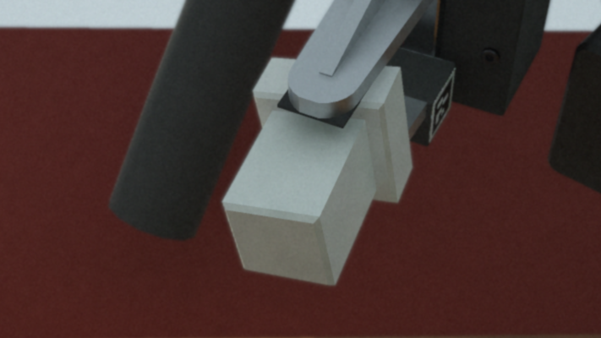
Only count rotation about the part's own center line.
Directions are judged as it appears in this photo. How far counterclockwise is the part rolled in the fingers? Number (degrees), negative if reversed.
9

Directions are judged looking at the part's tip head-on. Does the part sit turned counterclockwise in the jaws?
Yes

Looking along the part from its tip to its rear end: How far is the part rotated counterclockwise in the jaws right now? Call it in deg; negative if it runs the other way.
9

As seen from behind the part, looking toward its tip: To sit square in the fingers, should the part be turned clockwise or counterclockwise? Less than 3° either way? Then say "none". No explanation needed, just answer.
Counterclockwise
